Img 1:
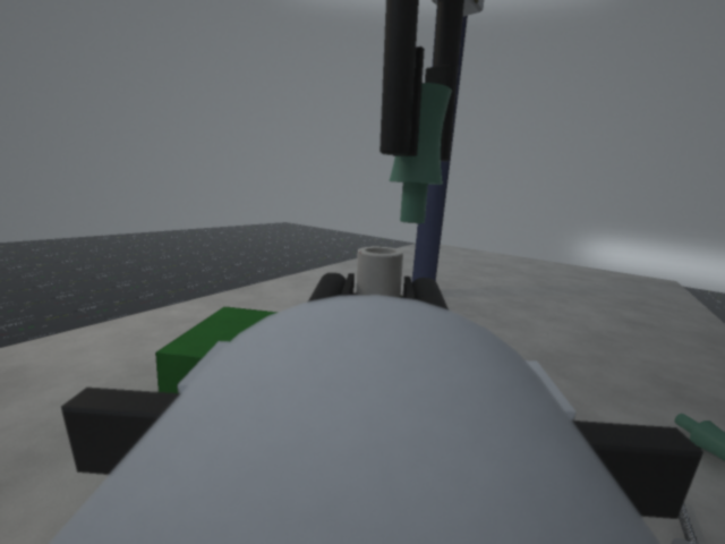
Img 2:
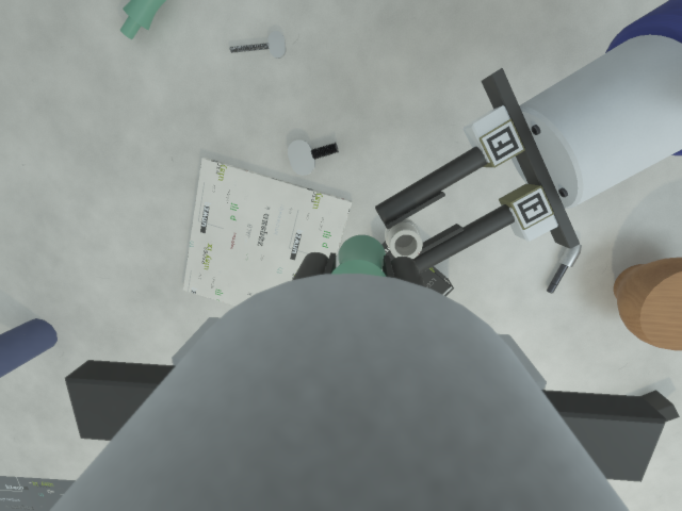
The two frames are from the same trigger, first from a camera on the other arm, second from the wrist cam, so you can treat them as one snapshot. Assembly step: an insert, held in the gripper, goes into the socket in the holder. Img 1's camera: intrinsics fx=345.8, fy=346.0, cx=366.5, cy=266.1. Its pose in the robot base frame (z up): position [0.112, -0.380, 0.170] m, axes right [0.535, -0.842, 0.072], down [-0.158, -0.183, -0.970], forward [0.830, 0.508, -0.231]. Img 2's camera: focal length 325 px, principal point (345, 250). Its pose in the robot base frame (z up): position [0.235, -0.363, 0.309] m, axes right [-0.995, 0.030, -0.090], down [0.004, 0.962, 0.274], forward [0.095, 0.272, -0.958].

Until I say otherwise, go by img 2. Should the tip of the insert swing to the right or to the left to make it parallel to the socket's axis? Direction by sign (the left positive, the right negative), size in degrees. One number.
+1

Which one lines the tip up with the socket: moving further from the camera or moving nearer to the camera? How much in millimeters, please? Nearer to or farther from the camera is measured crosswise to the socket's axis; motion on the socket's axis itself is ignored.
Further, 5 mm

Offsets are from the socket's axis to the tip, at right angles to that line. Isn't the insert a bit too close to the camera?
Yes
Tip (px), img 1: (412, 222)
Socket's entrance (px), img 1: (380, 250)
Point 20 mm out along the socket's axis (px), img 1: (383, 194)
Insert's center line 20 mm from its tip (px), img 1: (416, 171)
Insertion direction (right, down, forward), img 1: [-0.04, 0.97, 0.23]
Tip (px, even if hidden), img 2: (363, 247)
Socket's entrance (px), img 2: (405, 245)
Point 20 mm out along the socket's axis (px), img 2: (410, 257)
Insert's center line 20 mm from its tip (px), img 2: (361, 260)
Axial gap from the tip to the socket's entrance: 9 mm
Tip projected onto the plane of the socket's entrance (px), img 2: (363, 242)
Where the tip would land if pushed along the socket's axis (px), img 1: (410, 244)

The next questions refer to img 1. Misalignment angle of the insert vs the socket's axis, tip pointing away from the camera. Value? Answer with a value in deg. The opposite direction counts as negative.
-1

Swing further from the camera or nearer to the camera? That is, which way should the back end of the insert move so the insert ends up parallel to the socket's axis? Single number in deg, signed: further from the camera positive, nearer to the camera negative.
-1

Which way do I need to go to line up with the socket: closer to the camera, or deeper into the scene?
Closer to the camera.

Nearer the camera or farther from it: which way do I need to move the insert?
Nearer the camera.
